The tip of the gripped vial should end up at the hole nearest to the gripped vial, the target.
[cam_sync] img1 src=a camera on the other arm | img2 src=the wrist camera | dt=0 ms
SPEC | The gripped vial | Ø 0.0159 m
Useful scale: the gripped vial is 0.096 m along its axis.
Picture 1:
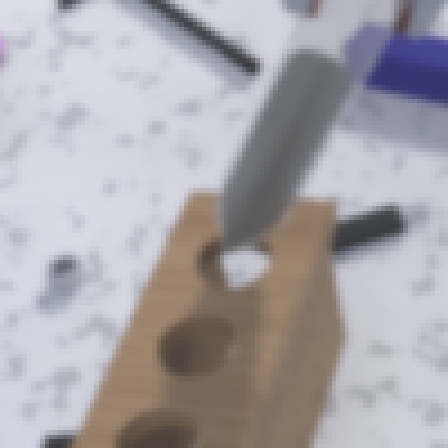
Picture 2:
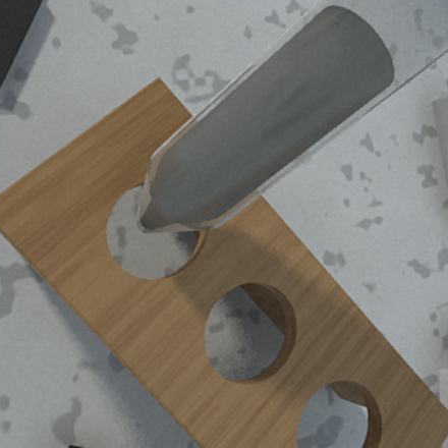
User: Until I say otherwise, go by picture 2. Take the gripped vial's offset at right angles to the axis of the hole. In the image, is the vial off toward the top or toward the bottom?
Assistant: Top

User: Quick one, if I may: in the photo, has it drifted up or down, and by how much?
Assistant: Up, 0.8 mm

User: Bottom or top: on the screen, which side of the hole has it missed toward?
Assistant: top

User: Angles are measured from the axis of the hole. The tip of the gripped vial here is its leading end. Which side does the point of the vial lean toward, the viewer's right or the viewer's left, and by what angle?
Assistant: The viewer's left, 18°

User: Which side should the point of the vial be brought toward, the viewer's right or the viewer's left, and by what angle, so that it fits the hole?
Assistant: The viewer's right, 18°

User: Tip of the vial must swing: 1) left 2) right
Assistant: 2

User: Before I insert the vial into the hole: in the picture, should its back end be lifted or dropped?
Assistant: Dropped

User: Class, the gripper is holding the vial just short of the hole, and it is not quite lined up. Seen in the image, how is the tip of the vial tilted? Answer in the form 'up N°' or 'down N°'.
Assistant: down 22°

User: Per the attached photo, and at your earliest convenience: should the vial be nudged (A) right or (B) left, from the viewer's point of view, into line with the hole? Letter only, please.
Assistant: A

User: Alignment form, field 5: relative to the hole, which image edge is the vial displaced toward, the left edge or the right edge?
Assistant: Left edge
